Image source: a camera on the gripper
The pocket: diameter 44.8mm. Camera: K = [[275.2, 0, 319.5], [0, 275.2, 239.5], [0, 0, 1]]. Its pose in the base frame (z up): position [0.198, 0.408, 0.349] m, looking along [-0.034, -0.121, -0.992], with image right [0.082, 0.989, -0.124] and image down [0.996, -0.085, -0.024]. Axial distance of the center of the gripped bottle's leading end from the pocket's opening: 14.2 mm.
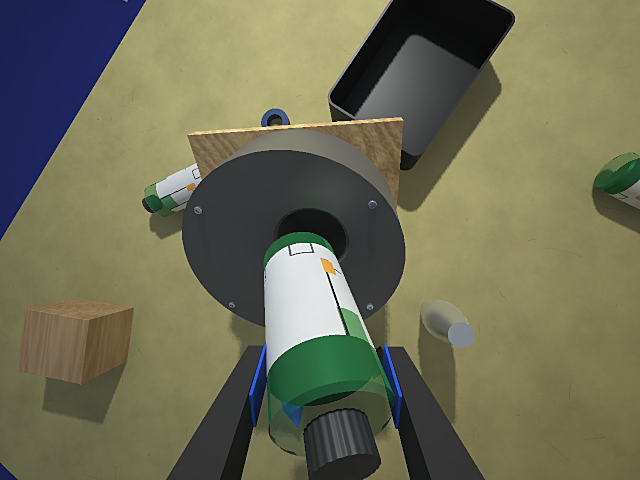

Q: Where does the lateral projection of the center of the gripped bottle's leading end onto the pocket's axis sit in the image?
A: (308, 255)
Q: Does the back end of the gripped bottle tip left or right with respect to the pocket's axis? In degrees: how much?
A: Right, 15 degrees
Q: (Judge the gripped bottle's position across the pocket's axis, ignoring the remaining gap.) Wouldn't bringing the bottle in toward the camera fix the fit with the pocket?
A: Yes
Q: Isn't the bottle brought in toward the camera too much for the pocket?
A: No
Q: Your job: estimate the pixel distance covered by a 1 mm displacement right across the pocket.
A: 1.6
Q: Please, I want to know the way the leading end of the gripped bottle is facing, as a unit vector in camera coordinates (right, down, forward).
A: [-0.19, -0.51, 0.84]
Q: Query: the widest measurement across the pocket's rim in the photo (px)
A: 70 px
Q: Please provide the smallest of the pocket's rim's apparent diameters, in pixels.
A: 58 px
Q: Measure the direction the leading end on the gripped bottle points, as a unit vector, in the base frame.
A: [-0.55, -0.25, -0.80]
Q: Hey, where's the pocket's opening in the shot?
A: (310, 242)
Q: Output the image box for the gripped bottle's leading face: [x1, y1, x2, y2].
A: [267, 233, 330, 285]
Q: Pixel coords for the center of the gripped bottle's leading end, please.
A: (299, 260)
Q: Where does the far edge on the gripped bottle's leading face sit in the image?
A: (294, 285)
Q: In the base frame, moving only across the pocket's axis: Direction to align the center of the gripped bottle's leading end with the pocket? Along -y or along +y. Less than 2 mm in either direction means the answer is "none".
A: +y
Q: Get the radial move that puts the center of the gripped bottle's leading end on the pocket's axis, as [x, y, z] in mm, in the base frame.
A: [-3.0, 6.0, 2.3]
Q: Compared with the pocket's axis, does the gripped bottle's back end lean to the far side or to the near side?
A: Near side
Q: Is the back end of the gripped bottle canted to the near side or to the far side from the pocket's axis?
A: Near side
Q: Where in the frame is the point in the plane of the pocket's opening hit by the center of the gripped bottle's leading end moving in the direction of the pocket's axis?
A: (302, 247)
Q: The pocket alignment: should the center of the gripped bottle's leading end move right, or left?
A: Right
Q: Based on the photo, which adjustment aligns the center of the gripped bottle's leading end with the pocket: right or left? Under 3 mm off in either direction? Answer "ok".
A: Right
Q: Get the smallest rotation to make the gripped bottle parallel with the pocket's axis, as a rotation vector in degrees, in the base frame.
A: [14, 0, -9]
